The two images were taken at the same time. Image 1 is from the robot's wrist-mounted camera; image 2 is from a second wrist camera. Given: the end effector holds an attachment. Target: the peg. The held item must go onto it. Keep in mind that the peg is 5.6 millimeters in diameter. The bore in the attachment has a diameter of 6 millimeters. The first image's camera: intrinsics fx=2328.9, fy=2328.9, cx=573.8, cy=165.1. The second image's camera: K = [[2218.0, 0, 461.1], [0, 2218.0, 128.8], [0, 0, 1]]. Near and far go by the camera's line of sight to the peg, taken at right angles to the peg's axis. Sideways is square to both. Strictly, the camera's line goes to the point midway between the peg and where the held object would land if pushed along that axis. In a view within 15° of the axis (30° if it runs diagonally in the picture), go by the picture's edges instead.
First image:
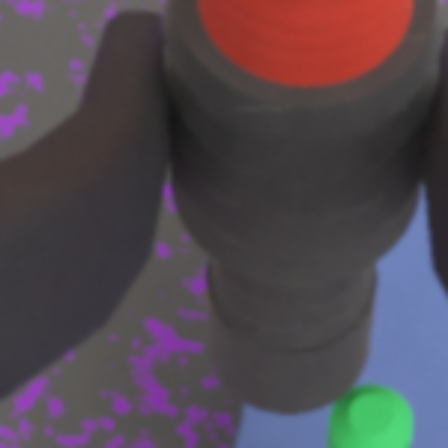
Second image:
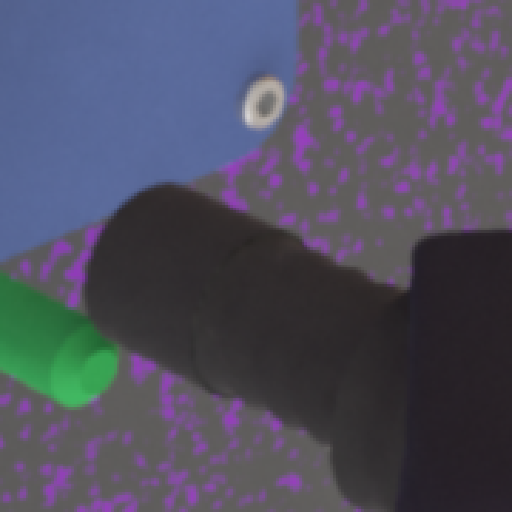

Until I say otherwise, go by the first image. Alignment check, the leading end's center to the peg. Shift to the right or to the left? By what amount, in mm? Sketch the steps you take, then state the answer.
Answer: Leading end at (289, 342), peg at (371, 414)
Gap along the axis ≈ 0.2 mm
Pushed straight on, it lands at (289, 343)
Its miss has a component of 88.2 px to the left
Scale that way ≈ 15.19 px/mm
Offset = 88.2 / 15.19 = 5.8 mm
Final answer: 5.8 mm right
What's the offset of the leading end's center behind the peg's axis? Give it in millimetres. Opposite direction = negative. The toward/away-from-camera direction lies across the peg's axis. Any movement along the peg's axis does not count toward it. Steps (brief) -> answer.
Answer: The first image: leading end at (289, 342), peg at (371, 414)
The second image: leading end at (146, 262), peg at (98, 372)
Let g be the gap along the axis, d the offset away from the first image's camera, and s the offset to the right in the first image
s ≈ -5.8 mm
In the first image it looks 4.1 mm out along the axis: 0.41 g + 0.91 d + 0.04 s = 4.1
In the second image it looks -0.7 mm out along the axis: 0.76 g + 0.44 d + 0.49 s = -0.7
Solving: g = 0.1 mm, d = 4.7 mm
Final answer: 4.7
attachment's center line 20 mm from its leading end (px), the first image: (296, 195)
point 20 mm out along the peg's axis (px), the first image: (389, 274)
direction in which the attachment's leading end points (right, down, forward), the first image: [-0.13, 0.50, 0.86]
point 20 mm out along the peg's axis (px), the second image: (332, 497)
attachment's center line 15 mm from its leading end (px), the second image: (321, 346)
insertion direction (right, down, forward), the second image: [-0.76, -0.29, 0.58]
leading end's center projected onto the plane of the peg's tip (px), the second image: (145, 261)
